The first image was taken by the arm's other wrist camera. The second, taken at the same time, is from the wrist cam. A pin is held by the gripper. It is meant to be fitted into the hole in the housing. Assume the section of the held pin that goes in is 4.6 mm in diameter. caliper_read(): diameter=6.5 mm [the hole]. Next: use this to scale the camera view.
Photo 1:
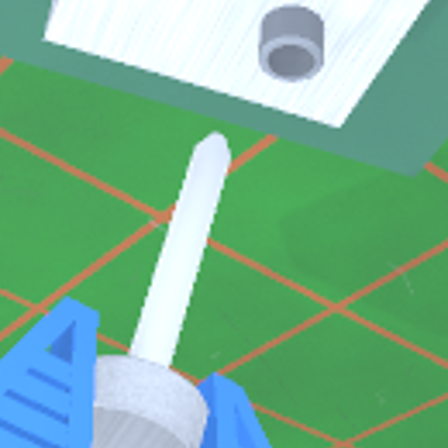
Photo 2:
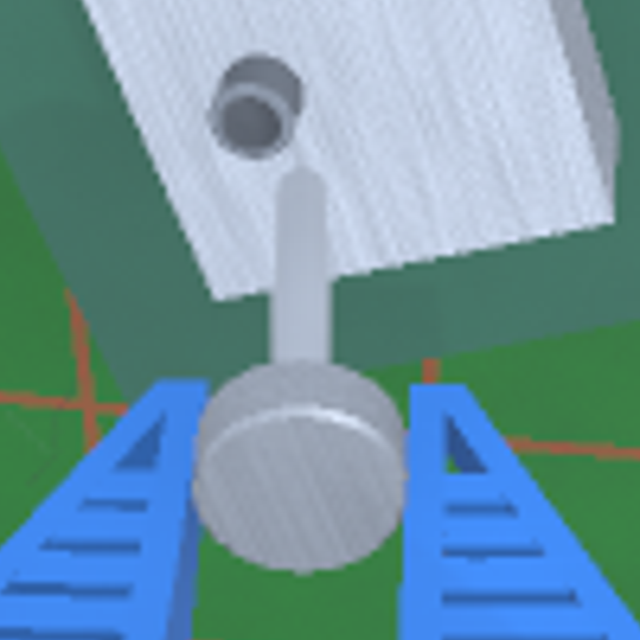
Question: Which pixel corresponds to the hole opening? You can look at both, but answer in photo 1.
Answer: [291, 61]
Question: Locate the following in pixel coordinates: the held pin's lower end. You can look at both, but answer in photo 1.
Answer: [217, 138]
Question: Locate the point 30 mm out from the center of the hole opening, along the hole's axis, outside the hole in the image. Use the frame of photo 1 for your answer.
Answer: [284, 239]
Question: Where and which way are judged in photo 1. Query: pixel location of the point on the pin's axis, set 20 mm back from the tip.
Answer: [180, 258]
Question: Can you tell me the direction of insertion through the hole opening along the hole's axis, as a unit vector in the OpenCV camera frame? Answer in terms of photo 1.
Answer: [0.04, -0.79, 0.61]
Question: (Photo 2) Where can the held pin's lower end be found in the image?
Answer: [301, 175]
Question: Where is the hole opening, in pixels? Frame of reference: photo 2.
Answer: [250, 123]
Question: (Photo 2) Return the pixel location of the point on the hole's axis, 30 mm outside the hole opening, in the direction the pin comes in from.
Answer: [187, 298]
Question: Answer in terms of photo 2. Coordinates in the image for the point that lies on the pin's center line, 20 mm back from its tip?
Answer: [301, 296]
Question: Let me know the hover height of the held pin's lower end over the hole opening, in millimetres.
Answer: 15.8
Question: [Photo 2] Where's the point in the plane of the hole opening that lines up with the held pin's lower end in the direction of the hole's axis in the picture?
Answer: [327, 91]
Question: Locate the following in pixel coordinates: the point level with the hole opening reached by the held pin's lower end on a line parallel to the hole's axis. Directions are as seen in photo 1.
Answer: [225, 50]
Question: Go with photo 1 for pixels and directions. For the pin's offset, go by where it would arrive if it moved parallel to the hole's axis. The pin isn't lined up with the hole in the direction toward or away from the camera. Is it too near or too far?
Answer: Too near
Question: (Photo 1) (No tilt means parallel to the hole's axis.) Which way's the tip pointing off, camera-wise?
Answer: Away from the camera.
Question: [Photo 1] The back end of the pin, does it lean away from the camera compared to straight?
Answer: No
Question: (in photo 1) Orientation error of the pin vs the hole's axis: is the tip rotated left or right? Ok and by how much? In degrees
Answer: 9 degrees right
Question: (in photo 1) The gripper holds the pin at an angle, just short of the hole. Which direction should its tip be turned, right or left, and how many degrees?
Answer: Left, 9 degrees
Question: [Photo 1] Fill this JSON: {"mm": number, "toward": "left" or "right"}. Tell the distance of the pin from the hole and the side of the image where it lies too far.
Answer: {"mm": 9.0, "toward": "left"}
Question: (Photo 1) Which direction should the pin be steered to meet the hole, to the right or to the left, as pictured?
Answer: It should be steered to the right.
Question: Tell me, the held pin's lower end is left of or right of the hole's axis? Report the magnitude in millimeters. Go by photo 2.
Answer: 6.3 mm right
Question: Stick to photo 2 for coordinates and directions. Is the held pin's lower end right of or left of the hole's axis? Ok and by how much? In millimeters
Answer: 6.3 mm right
